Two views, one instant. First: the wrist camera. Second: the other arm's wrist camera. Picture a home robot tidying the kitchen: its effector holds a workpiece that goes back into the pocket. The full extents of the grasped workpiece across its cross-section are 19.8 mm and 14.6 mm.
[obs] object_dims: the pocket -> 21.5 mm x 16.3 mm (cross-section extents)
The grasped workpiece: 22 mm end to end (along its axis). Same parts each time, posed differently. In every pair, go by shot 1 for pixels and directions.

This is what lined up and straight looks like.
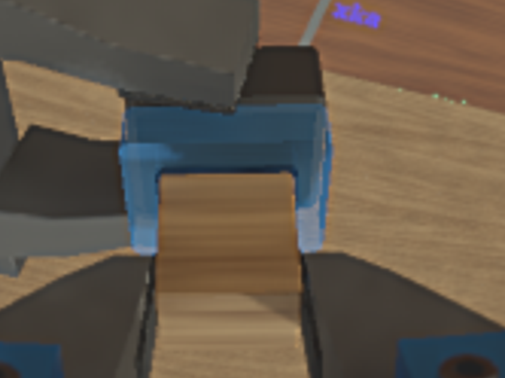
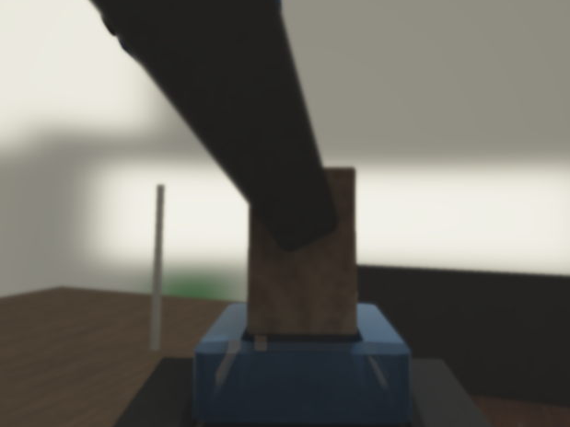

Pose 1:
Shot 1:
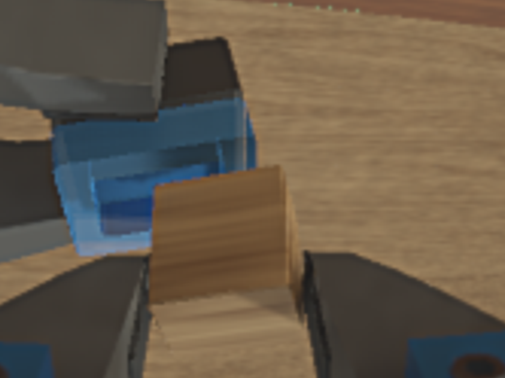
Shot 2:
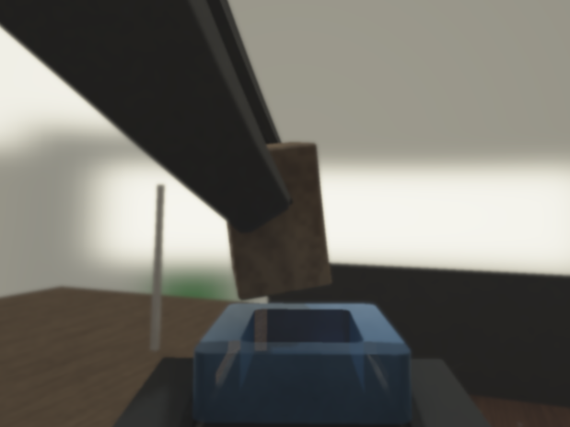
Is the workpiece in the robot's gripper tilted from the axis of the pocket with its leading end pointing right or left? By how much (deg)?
right, 9.7°

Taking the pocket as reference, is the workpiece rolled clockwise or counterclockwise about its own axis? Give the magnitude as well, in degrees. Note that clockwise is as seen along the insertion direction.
counterclockwise, 10.9°

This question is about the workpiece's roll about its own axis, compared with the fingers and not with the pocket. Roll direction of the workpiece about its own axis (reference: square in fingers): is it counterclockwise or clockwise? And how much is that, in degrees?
counterclockwise, 12.3°

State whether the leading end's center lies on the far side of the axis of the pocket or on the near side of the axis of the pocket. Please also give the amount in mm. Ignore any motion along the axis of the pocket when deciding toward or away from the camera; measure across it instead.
near side, 3.6 mm

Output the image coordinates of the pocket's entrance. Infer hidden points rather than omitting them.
x=161, y=200

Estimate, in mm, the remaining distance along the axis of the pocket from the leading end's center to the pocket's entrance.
5.8 mm

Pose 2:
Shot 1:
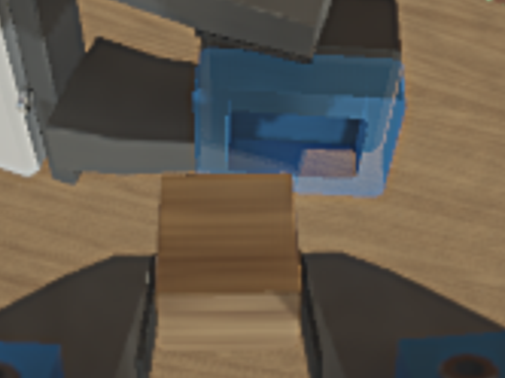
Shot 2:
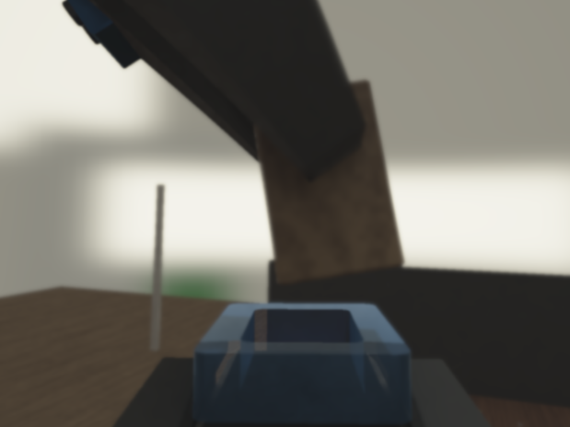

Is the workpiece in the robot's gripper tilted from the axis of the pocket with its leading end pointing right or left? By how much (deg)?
left, 5.0°

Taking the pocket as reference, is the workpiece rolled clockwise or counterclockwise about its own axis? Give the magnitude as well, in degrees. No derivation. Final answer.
counterclockwise, 1.4°

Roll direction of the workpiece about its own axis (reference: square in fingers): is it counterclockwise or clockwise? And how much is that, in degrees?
0.0°

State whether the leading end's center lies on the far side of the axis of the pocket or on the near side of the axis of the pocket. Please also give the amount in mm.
far side, 4.3 mm

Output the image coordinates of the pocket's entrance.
x=294, y=146

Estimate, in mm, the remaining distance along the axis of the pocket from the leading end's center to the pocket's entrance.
8.8 mm

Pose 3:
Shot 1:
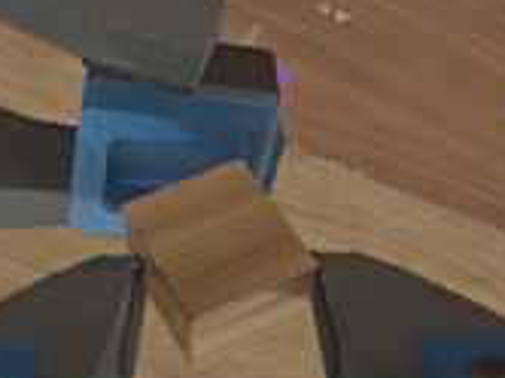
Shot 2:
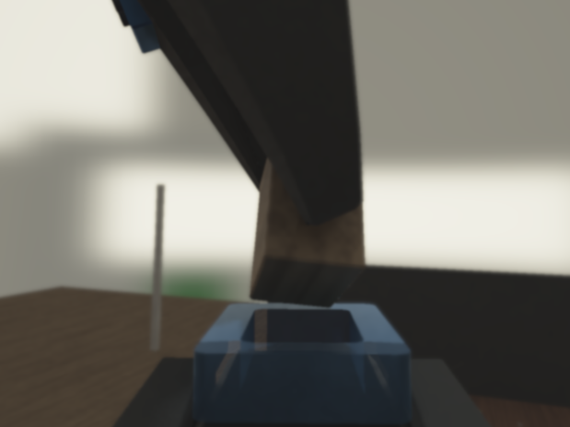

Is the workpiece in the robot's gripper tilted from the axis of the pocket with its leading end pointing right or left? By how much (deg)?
left, 27.5°

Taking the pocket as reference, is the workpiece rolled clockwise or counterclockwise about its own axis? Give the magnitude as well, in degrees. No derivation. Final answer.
counterclockwise, 11.2°

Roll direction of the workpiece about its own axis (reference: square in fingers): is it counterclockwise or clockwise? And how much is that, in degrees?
clockwise, 2.0°

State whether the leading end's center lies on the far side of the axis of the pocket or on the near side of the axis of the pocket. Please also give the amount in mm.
far side, 0.3 mm

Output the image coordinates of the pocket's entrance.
x=172, y=184

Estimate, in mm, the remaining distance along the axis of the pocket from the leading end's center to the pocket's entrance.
5.3 mm

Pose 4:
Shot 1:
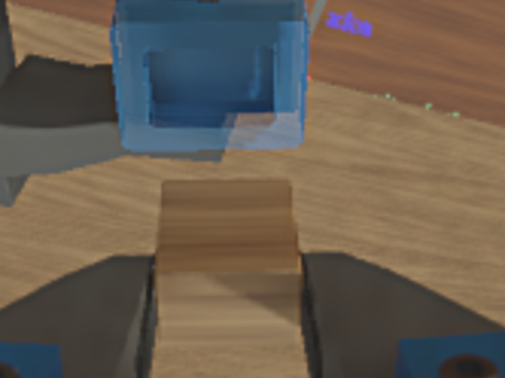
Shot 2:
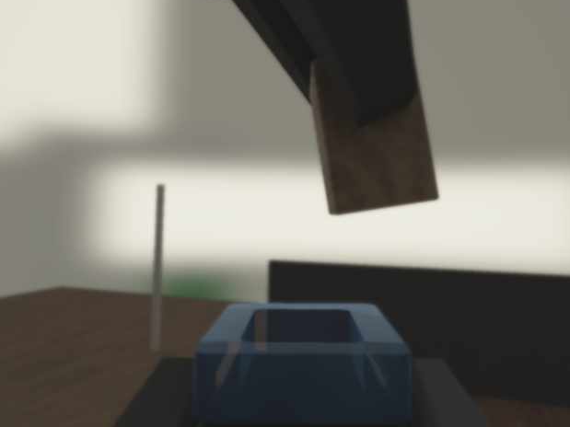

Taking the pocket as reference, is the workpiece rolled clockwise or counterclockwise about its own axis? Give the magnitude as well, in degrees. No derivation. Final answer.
0.0°

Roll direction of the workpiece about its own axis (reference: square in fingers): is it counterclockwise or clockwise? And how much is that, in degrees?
0.0°

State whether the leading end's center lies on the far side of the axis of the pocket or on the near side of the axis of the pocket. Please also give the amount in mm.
far side, 11.9 mm

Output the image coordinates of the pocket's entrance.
x=210, y=89

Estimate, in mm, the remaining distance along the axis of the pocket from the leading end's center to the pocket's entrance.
17.3 mm
